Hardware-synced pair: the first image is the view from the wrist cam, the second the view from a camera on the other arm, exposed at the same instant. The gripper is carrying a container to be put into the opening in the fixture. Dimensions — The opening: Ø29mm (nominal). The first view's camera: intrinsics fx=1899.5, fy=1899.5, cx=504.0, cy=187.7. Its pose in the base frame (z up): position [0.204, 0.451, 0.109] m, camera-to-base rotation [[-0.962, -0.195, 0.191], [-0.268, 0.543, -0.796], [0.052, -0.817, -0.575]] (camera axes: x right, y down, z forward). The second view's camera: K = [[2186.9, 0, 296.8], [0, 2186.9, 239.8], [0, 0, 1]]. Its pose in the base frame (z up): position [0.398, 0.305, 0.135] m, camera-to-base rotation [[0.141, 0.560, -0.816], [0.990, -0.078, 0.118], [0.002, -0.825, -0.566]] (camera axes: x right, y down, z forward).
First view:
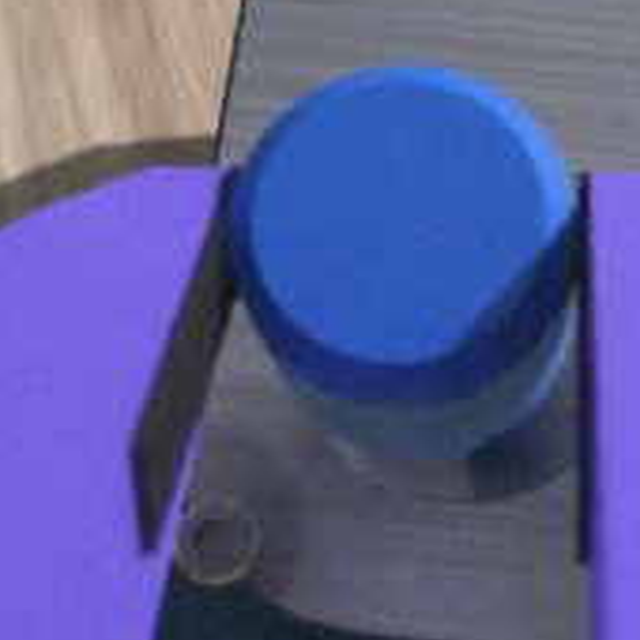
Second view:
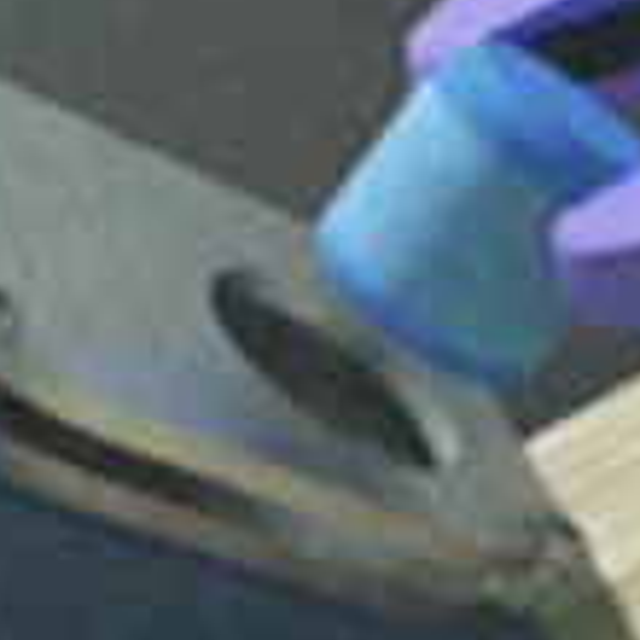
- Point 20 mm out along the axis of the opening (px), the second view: x=458, y=204
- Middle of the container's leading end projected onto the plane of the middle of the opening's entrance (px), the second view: x=354, y=387
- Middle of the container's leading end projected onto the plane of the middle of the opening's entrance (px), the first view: x=429, y=342
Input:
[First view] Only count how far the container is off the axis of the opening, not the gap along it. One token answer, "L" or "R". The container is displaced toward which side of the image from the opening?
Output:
L
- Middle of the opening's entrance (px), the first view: x=464, y=332
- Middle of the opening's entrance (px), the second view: x=334, y=366
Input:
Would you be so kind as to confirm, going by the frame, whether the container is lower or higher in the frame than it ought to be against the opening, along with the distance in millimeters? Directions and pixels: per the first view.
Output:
Lower, 0.9 mm
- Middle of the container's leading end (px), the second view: x=410, y=315
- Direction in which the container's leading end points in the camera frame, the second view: [-0.57, 0.76, 0.31]
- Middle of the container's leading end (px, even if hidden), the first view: x=422, y=314
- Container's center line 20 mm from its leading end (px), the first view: x=404, y=239
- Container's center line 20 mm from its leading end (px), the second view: x=539, y=148
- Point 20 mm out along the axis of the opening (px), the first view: x=453, y=263
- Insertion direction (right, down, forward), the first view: [0.02, 0.32, 0.95]
